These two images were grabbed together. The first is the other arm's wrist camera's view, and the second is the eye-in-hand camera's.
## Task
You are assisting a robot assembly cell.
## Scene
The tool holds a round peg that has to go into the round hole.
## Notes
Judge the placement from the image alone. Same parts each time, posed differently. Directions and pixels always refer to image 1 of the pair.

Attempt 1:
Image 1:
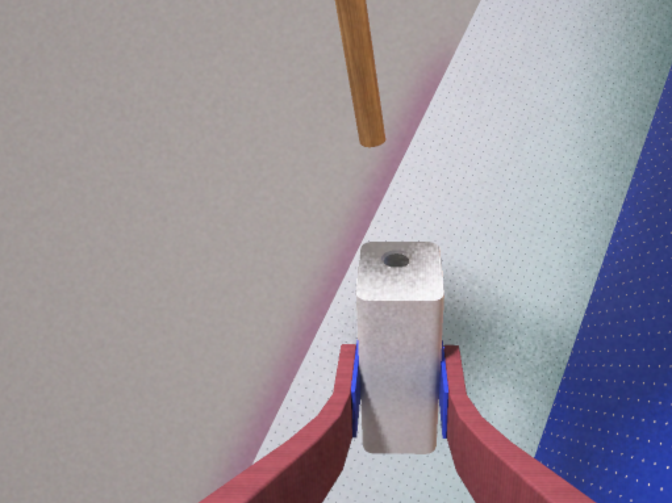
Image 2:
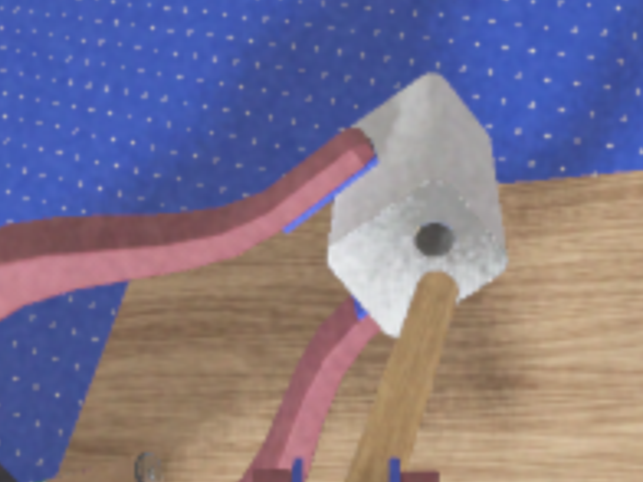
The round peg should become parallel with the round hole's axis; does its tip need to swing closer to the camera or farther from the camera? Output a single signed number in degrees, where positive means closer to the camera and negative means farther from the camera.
6.7

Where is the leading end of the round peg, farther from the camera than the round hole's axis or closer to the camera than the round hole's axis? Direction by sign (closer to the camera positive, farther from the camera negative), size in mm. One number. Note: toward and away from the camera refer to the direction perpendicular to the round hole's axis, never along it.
-3
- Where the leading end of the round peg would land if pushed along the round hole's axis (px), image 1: (375, 249)
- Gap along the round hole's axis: 25 mm

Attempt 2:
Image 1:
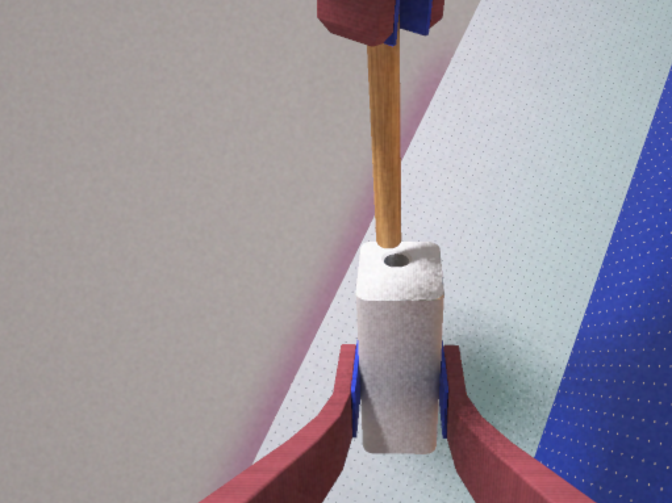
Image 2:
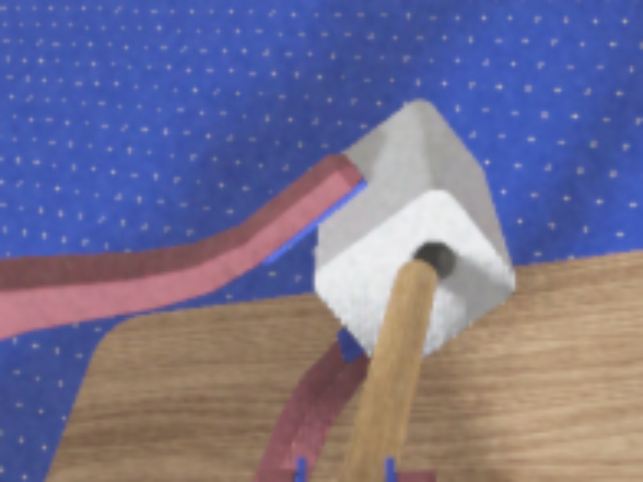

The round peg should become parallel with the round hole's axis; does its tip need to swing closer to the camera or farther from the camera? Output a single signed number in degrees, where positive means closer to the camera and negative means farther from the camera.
10.6

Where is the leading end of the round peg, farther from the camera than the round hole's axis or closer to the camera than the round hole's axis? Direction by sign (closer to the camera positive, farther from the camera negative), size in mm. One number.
2
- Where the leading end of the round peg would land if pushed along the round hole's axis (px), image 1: (389, 263)
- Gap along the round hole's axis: 6 mm

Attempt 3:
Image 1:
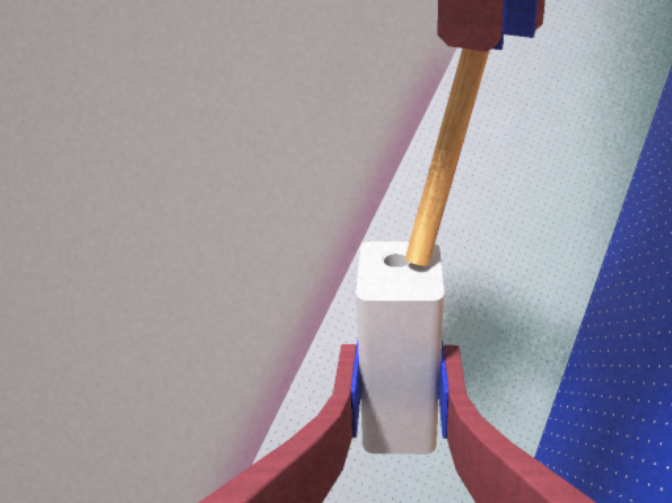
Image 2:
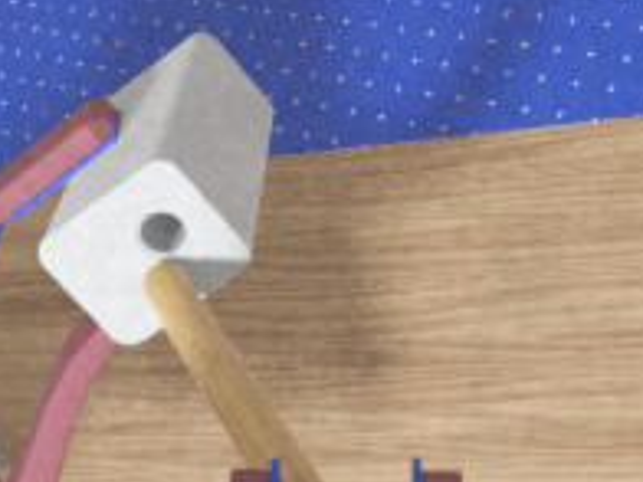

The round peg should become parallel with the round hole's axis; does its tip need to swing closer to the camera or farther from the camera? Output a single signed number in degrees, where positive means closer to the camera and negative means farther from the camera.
-19.3

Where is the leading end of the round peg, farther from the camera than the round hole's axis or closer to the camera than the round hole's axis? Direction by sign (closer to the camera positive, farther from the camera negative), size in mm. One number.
3
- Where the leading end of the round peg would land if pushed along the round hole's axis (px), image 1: (416, 267)
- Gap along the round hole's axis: 2 mm

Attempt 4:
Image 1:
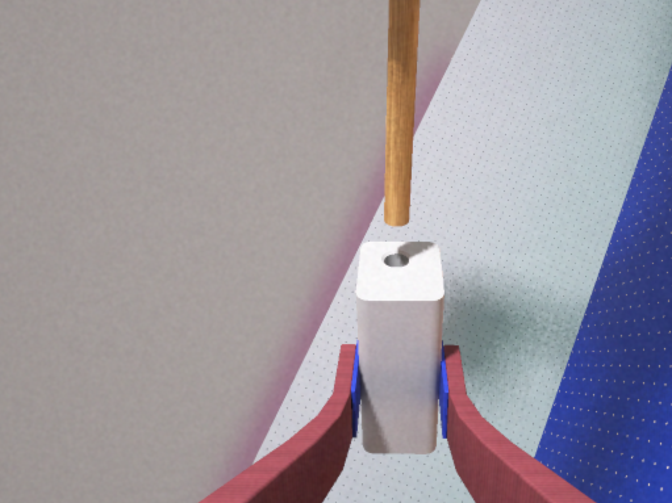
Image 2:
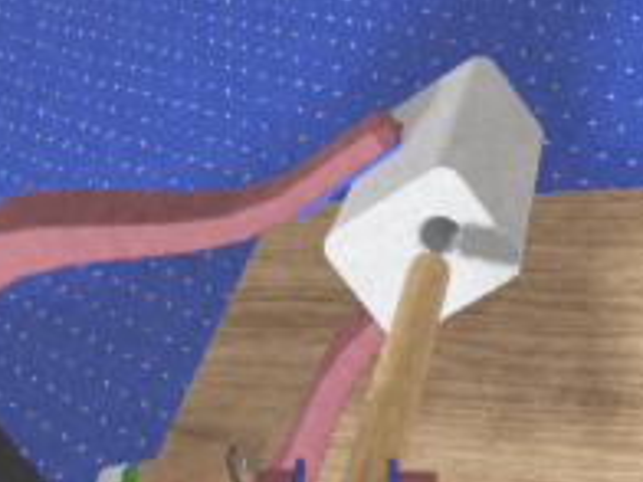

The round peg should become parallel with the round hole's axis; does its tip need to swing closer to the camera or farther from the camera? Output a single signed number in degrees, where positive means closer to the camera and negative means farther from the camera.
1.2

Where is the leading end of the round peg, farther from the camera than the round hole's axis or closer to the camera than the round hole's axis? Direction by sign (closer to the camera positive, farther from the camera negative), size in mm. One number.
0
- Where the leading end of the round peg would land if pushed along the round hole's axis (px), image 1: (396, 258)
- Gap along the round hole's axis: 9 mm

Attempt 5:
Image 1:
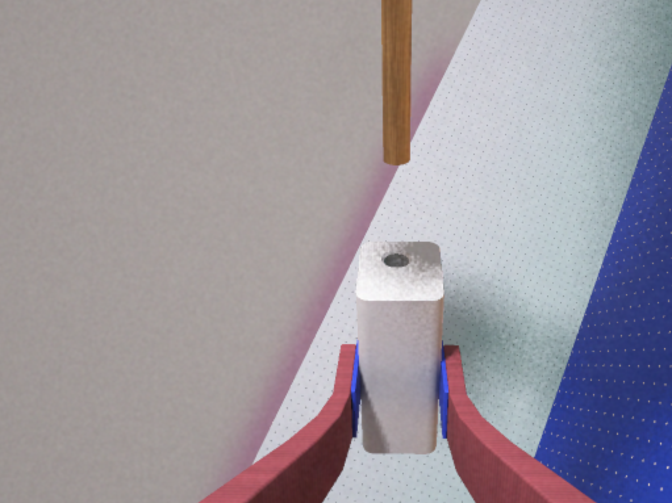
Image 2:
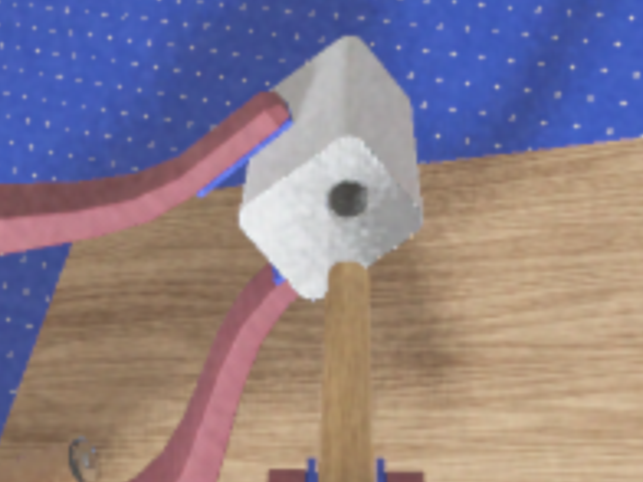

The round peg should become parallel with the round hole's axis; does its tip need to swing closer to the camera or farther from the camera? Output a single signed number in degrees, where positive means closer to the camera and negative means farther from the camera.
0.0

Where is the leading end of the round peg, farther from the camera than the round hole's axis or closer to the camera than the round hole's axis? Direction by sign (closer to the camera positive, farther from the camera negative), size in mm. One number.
0
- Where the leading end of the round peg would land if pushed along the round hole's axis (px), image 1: (396, 258)
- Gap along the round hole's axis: 23 mm

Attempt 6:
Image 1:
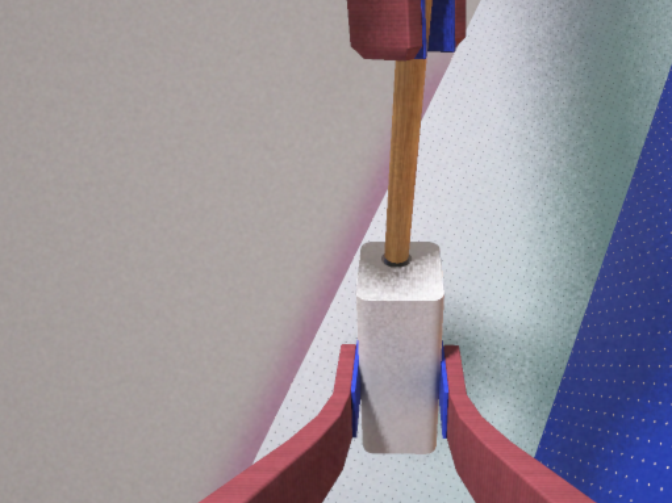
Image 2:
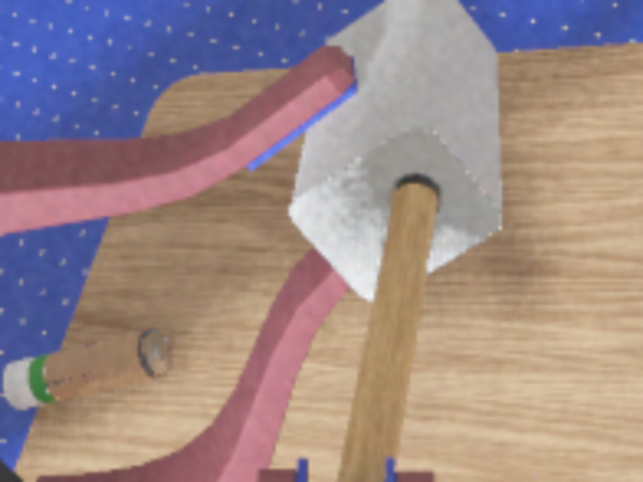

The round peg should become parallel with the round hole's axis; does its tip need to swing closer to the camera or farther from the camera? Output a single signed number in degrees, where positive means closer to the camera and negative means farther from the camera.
8.0

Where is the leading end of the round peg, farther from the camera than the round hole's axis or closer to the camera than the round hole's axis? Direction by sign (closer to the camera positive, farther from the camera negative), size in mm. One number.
0
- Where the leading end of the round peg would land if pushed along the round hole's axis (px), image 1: (396, 258)
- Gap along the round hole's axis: 1 mm
